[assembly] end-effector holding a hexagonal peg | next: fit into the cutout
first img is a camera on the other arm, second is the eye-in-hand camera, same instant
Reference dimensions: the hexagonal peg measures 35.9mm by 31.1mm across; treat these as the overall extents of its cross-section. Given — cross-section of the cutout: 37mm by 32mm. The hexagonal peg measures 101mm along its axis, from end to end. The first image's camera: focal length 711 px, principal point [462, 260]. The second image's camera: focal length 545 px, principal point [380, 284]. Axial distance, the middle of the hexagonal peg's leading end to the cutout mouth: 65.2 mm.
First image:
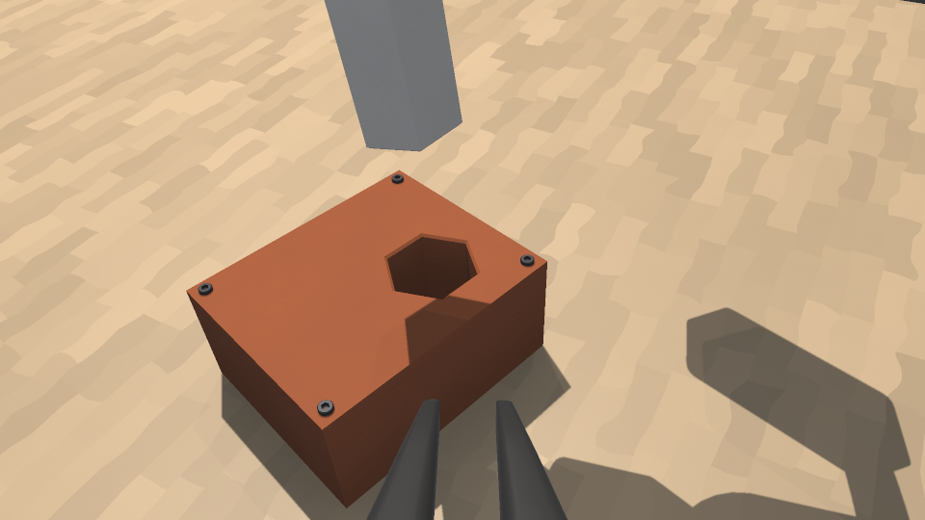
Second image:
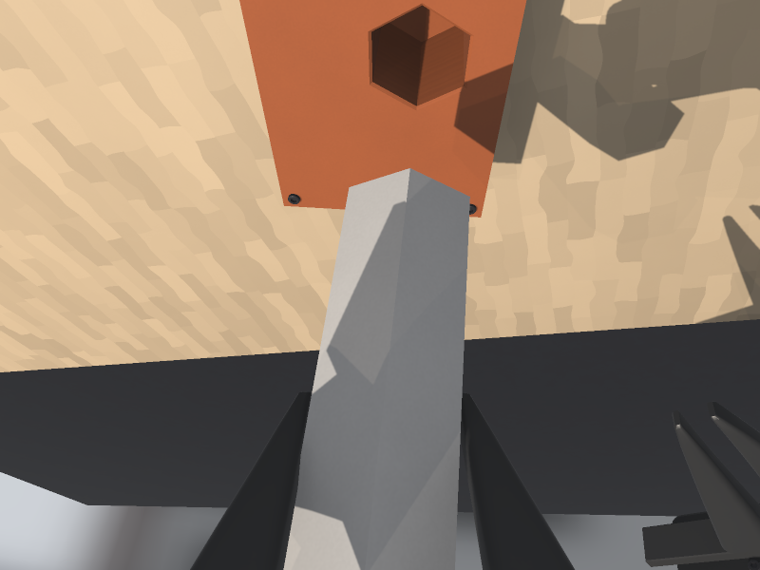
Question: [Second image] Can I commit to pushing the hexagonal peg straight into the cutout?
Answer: No. Swing the hexagonal peg's rear end 6° toward the viewer, pivoting on its tip. Move the hexagonal peg 3.0 mm toward the viewer. Then slide it straight in.
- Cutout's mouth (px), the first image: [431, 264]
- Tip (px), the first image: [410, 122]
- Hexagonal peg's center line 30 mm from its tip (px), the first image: [390, 37]
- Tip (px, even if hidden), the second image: [408, 209]
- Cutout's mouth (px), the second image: [419, 61]
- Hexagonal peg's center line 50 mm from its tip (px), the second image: [389, 385]
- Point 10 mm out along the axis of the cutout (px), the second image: [417, 79]
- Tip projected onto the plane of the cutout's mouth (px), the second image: [419, 69]
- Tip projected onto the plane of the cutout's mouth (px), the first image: [425, 268]
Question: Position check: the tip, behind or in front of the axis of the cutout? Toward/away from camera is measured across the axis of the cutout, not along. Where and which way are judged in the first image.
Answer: In front
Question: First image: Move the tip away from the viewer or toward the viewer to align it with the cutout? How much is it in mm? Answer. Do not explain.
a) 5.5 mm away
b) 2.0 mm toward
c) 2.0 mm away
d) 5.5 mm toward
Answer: c
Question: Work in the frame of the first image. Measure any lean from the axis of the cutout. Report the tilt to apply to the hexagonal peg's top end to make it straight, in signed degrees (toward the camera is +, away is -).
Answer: -2°
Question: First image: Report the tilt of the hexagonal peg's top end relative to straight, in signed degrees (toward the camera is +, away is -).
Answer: +2°
